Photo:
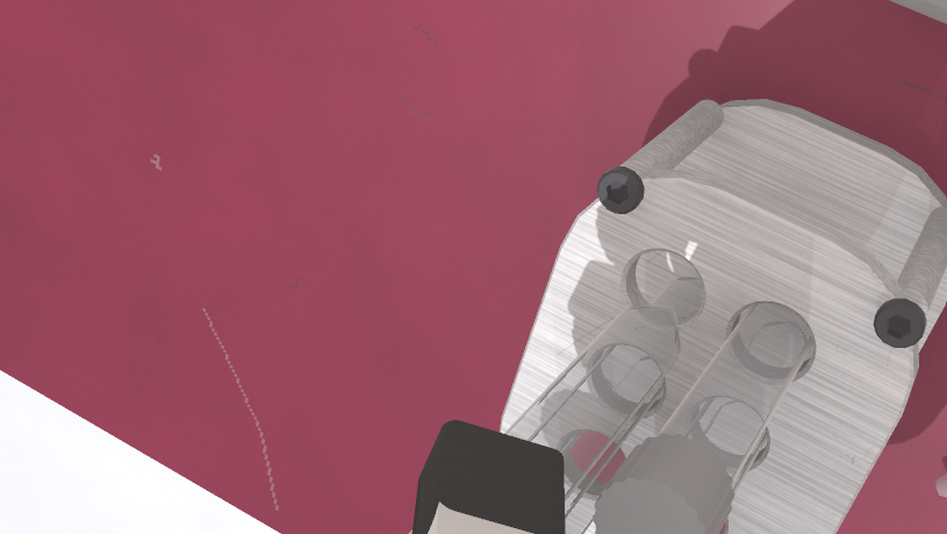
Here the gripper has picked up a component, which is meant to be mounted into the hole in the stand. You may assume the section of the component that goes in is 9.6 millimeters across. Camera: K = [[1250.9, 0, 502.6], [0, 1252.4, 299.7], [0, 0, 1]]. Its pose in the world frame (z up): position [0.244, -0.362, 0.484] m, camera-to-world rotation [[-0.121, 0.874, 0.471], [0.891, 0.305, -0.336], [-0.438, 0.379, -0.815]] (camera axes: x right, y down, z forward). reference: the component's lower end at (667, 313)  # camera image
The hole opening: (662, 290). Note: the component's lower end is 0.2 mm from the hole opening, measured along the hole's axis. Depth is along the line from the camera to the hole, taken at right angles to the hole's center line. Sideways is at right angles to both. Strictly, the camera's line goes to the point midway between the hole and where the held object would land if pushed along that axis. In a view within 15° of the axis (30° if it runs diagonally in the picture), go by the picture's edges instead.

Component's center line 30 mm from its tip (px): (577, 417)
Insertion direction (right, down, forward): [0.44, -0.38, 0.82]
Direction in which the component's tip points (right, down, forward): [0.45, -0.38, 0.81]
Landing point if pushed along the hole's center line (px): (668, 313)

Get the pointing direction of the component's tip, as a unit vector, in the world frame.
[-0.01, 0.01, -1.00]

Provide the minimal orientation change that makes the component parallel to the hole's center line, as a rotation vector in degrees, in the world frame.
[0, 0, 0]

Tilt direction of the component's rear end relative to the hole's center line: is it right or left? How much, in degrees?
0°

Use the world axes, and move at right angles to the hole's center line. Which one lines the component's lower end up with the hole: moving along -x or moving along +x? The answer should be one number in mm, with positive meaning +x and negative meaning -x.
-3.0

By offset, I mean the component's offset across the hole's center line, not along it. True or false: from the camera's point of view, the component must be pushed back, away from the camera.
False
